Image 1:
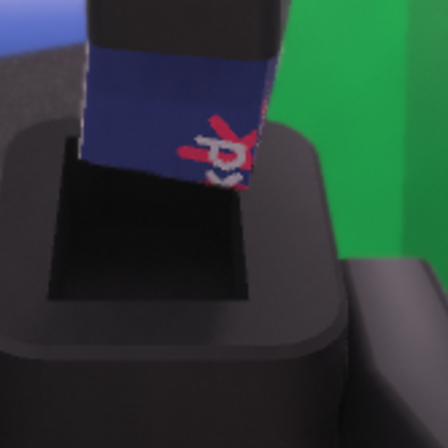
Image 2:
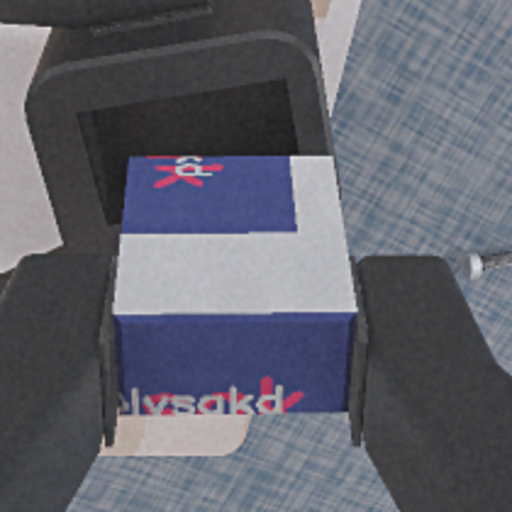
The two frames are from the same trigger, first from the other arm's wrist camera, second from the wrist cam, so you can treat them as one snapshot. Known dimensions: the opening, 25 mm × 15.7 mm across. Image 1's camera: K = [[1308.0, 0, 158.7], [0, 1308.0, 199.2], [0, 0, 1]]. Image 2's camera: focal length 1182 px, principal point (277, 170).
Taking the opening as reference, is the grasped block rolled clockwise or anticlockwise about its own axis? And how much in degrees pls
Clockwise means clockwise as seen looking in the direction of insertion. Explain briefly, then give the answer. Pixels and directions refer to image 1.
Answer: Across its leading end, its midline runs from (118, 100) to (255, 125)
Matched to the opening, that would run from (116, 107) to (255, 118)
So it's rolled about 11° clockwise
Answer: Clockwise, 11°

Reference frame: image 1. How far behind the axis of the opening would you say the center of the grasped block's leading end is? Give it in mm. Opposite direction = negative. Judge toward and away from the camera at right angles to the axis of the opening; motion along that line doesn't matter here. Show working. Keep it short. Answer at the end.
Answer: Image 1: leading end at (186, 113), opening at (149, 210)
Image 2: leading end at (231, 201), opening at (193, 154)
Let g be the gap along the axis, d the offset away from image 1's camera, and s the offset to the right in image 1
s ≈ 3.2 mm
In image 1 it looks 8.3 mm out along the axis: 0.83 g + 0.56 d - 0.01 s = 8.3
In image 2 it looks 4.7 mm across the axis (right is positive): 0.97 d + 0.25 s = 4.7
Solving: g = 7.3 mm, d = 4.0 mm
Answer: 4.0

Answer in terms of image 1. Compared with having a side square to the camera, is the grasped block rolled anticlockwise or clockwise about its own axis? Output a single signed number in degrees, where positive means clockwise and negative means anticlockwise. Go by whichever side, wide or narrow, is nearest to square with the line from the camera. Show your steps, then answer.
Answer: Across its leading end, its midline runs from (118, 100) to (255, 125)
Square to the camera, that would run from (116, 104) to (256, 121)
So it's rolled about 6° clockwise
Answer: 6

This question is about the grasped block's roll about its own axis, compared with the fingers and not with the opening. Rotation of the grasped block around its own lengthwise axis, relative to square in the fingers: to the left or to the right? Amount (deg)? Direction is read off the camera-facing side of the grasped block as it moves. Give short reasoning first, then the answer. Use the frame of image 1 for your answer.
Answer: Across its leading end, its midline runs from (118, 100) to (255, 125)
Square in the fingers, that would run from (118, 100) to (255, 125)
So it's rolled about 0°
Answer: 0°

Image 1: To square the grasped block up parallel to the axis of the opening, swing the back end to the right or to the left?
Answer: Left

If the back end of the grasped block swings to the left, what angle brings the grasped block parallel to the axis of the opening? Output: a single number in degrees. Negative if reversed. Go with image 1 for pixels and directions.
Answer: 5
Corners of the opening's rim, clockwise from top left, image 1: (66, 135), (233, 135), (249, 300), (46, 300)
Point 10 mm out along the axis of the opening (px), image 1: (148, 108)
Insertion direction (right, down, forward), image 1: [0.00, 0.83, 0.55]
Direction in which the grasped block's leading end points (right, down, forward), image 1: [-0.10, 0.83, 0.55]
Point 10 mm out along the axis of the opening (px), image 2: (190, 195)
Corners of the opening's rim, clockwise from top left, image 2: (75, 112), (286, 78), (306, 194), (106, 225)
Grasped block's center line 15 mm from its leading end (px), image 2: (233, 283)
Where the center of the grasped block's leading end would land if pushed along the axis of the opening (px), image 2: (231, 172)
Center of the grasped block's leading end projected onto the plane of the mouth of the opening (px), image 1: (185, 185)

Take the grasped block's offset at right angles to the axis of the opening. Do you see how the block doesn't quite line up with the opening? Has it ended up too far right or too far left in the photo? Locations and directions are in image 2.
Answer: It's ended up too far right.

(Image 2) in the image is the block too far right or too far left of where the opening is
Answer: too far right
